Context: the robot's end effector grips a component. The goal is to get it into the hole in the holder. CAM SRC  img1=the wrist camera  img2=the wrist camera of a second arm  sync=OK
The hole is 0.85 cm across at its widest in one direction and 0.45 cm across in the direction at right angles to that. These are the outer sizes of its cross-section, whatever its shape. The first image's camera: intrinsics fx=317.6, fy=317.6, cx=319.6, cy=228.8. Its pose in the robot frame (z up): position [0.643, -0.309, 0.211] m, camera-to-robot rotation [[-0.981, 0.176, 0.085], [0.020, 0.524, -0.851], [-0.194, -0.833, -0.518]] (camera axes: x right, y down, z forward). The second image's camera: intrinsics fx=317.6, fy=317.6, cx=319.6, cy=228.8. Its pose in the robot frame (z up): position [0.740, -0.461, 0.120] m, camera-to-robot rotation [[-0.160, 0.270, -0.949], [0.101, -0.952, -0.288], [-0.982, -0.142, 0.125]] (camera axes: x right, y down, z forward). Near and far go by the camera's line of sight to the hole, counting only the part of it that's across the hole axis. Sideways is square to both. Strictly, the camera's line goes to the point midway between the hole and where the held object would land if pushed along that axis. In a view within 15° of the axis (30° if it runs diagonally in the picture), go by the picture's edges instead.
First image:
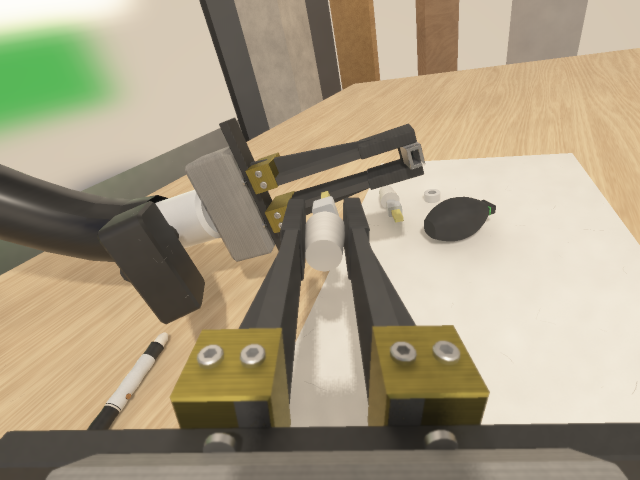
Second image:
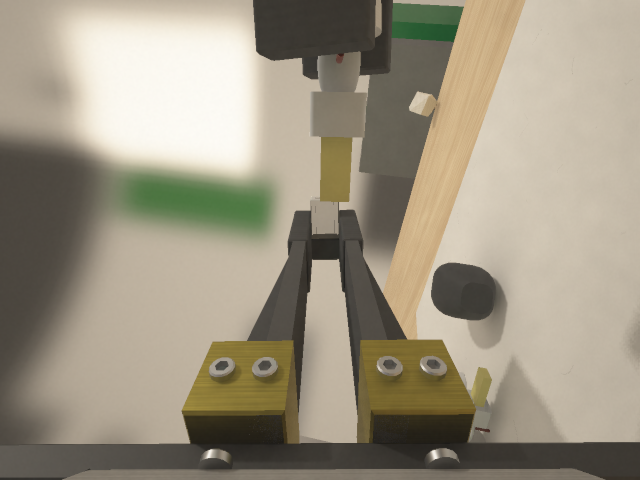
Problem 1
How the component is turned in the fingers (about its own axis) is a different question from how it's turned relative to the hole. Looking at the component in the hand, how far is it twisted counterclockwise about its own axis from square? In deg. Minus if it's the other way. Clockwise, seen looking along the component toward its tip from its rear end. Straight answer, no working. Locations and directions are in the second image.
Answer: 18
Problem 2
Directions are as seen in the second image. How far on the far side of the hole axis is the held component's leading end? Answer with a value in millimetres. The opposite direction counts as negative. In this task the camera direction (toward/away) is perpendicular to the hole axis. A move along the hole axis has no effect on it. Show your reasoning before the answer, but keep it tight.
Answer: The second image: tip at (334, 200), hole at (324, 197)
The first image: tip at (326, 197), hole at (416, 157)
Let g be the gap along the axis, d the offset away from the second image's camera, and s the offset to the right in the second image
s ≈ 3.4 mm
In the second image it looks -0.7 mm out along the axis: 0.98 g + 0.18 d = -0.7
In the first image it looks 48.4 mm across the axis (down is positive): -0.82 d + 0.58 s = 48.4
Solving: g = 9.7 mm, d = -56.6 mm
Answer: -56.6
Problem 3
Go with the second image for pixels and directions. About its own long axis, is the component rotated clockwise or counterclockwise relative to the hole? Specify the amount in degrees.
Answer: 1° clockwise
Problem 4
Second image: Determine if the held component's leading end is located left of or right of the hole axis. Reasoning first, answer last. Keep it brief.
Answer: Tip at (334, 200), hole at (324, 197)
Gap along the axis ≈ 9.4 mm
Pushed straight in, it lands at (334, 232)
Its miss has a component of 9.0 px right
Scale that way ≈ 2.66 px/mm
Offset = 9.0 / 2.66 = 3.4 mm
Answer: Right
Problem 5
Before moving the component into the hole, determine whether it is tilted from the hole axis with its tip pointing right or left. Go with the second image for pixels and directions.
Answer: Left
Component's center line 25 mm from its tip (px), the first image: (325, 215)
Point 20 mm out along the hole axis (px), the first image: (426, 165)
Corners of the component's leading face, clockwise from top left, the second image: (320, 198), (347, 198), (348, 202), (320, 201)
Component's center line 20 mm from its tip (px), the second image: (336, 125)
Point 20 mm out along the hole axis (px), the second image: (323, 153)
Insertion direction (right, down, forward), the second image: [0.02, 0.96, 0.27]
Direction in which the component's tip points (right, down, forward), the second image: [-0.02, 0.95, 0.32]
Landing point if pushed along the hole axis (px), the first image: (326, 192)
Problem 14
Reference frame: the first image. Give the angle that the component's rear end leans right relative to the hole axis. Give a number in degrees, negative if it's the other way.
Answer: -3
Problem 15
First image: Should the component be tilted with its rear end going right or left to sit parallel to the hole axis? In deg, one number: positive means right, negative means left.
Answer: 3
